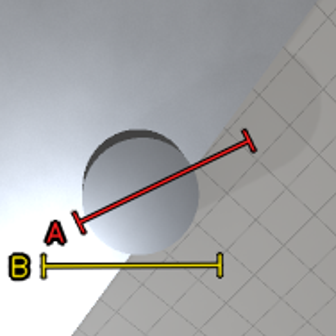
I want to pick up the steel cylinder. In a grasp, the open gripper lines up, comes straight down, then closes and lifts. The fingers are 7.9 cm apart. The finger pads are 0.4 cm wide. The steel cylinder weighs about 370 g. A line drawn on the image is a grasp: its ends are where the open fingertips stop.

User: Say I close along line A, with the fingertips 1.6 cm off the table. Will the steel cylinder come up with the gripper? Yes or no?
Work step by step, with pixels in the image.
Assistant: Open fingertips: [78, 222] and [248, 140]
Way in: clear.
The fingers overlap it by 0.9 cm from their tips.
Width at the pads: 4.8 cm
Once gripped, the pads press on it head-on.
Weight: about 370 g
Center of mass: [138, 191], 0.0 cm horizontally from the middle of where it's gripped
The pads can hold that.
Answer: Yes
